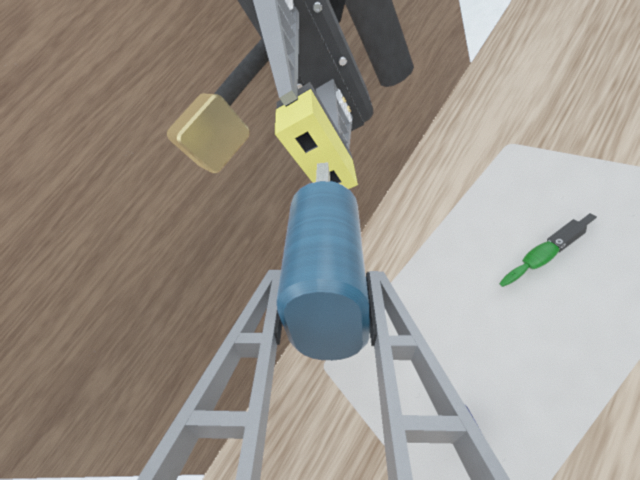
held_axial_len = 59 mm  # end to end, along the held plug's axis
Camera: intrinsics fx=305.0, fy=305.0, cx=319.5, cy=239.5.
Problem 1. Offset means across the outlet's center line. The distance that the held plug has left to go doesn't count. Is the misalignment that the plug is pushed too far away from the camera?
Yes
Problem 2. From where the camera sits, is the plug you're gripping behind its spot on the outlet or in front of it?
Behind
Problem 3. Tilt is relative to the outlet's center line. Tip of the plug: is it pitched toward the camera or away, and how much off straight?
Away, 9°
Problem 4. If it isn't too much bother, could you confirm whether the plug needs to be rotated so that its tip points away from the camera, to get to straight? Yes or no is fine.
No
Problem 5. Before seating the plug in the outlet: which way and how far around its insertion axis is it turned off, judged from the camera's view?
clockwise 22°
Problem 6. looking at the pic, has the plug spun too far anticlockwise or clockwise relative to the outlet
clockwise
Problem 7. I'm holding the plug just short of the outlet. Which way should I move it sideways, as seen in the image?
Left.
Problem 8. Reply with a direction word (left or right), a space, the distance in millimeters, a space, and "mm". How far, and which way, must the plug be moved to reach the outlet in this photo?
left 1.4 mm
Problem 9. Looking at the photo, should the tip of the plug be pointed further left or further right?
It should be pointed further left.
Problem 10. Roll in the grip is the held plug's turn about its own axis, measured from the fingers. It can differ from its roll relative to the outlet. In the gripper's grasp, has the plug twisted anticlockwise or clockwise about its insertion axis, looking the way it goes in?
Anticlockwise
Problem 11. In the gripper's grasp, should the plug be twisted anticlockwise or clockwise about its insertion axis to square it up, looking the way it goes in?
Clockwise
